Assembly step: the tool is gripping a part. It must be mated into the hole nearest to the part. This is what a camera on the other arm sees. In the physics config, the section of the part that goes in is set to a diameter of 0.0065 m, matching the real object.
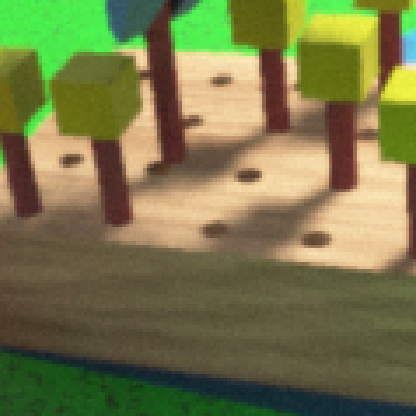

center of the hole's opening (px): (157, 167)
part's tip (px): (174, 158)
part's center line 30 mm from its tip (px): (159, 41)
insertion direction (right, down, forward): [0.10, 0.78, 0.62]
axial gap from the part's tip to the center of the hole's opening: 3 mm
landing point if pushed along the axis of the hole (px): (175, 168)
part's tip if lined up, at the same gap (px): (155, 158)
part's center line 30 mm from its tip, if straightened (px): (156, 39)
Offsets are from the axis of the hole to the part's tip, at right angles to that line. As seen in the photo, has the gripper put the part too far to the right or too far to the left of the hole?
It has put it too far to the right.
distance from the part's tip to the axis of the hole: 5 mm
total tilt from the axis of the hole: 2.9°
